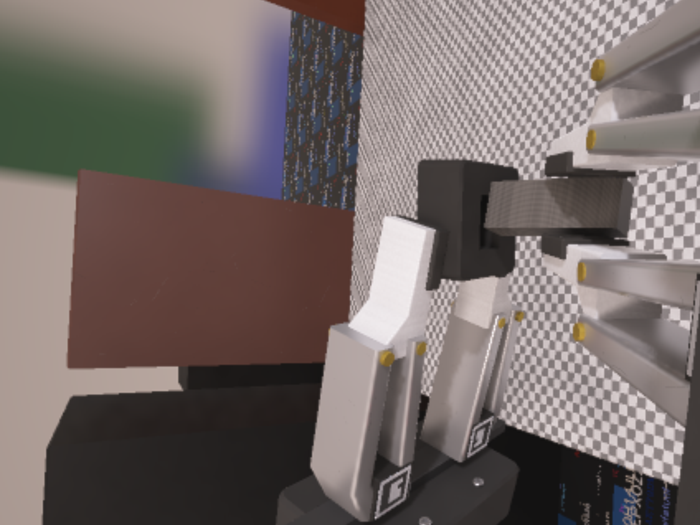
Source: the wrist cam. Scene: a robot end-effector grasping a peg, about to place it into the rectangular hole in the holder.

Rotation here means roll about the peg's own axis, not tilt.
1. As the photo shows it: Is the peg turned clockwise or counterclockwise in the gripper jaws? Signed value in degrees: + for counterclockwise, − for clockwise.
-17

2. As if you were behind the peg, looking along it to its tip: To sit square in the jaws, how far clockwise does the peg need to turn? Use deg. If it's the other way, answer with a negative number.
-17
